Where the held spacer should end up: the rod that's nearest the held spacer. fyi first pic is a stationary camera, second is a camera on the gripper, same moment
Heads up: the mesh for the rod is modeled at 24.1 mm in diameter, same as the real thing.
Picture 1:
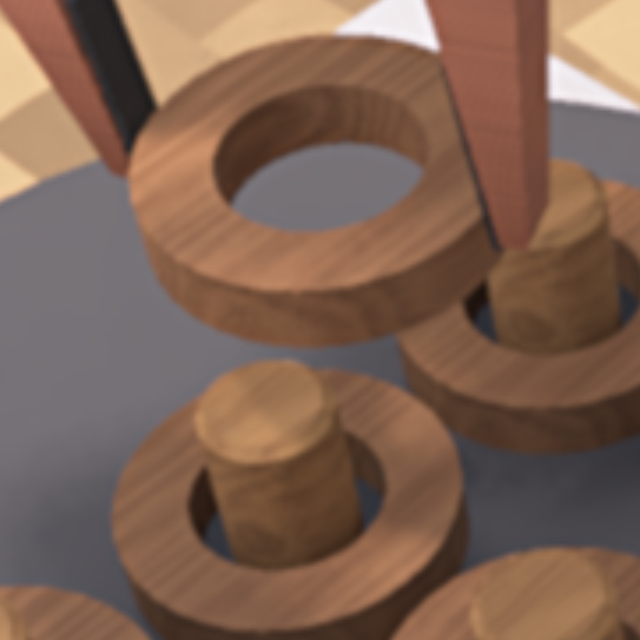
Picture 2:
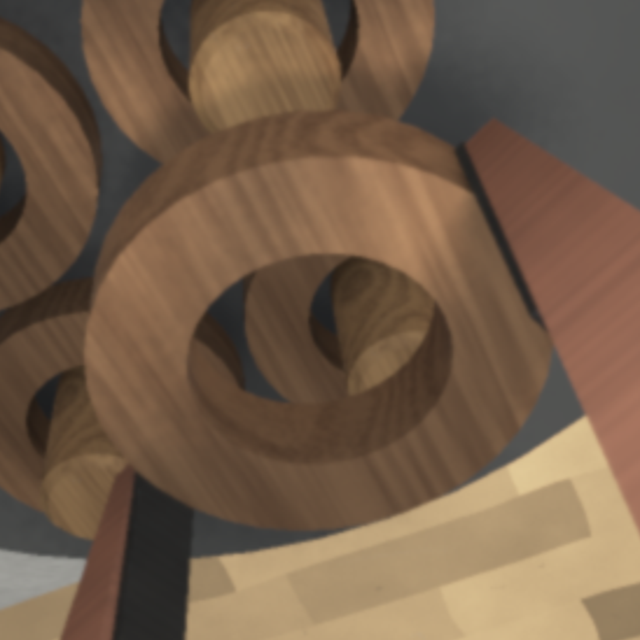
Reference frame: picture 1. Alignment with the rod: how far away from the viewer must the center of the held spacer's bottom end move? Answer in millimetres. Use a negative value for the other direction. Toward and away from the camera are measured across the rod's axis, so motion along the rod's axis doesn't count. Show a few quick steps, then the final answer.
Picture 1: leading end at (333, 215), rod at (263, 402)
Picture 2: leading end at (311, 308), rod at (266, 90)
Let g be the gap along the axis, d the offset away from picture 1's camera, and s the offset to the right in picture 1
s ≈ 18.6 mm
In picture 1 it looks 27.7 mm out along the axis: 0.7 g + 0.72 d - 0.02 s = 27.7
In picture 2 it looks 2.4 mm across the axis (right is positive): 0.96 d - 0.27 s = 2.4
Solving: g = 32.2 mm, d = 7.7 mm
So: -7.7
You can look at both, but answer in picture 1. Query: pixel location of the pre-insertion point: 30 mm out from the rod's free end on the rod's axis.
(231, 280)
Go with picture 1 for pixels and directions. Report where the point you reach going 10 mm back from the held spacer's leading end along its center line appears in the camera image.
(324, 171)
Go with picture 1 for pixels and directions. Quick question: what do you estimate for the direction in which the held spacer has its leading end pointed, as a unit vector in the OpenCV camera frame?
[-0.01, 0.65, 0.76]
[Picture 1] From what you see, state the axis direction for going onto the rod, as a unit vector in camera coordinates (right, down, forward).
[-0.01, 0.65, 0.76]
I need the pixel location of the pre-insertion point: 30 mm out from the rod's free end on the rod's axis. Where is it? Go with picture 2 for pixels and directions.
(277, 180)
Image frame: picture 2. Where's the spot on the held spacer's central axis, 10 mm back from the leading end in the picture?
(317, 350)
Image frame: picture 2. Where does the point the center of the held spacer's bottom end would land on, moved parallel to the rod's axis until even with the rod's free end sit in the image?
(294, 198)
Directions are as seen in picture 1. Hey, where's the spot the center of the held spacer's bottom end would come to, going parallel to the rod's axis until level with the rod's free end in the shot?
(362, 349)
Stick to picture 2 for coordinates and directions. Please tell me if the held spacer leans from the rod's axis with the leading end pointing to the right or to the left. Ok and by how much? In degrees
0 degrees
